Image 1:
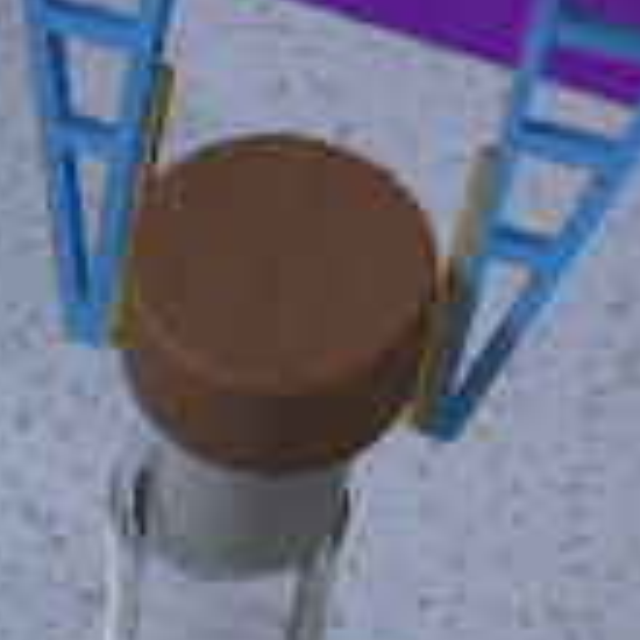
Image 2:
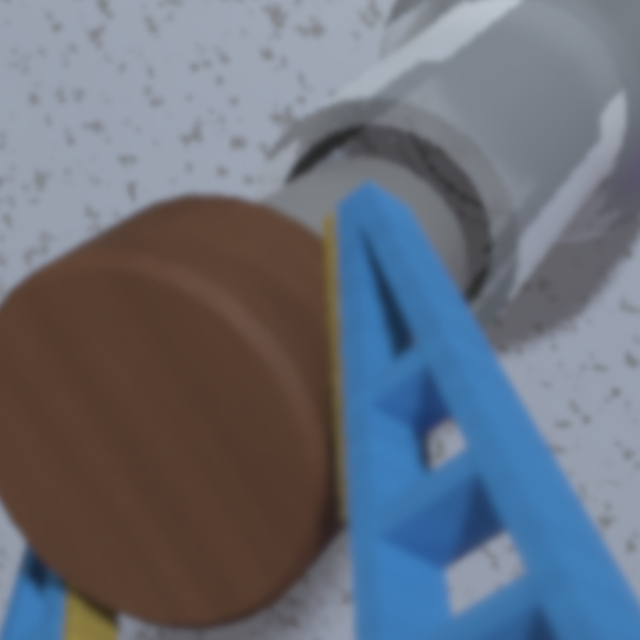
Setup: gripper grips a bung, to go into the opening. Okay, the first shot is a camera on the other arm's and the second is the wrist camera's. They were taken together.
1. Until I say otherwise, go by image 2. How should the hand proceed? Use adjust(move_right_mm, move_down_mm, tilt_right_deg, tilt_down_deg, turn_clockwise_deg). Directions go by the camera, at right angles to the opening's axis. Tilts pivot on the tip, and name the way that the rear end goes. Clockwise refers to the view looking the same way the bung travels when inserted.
adjust(1.0, -2.3, 2, 2, 0)
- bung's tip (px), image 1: (252, 495)
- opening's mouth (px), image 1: (229, 499)
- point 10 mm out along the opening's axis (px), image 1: (235, 451)
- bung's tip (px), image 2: (369, 256)
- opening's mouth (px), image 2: (381, 234)
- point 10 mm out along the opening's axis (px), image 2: (344, 270)
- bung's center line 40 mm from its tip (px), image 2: (174, 418)
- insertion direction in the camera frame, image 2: [0.41, -0.34, 0.85]
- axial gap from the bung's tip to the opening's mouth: 1 mm
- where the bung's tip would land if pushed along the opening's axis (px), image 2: (371, 254)
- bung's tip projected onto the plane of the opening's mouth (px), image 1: (251, 498)
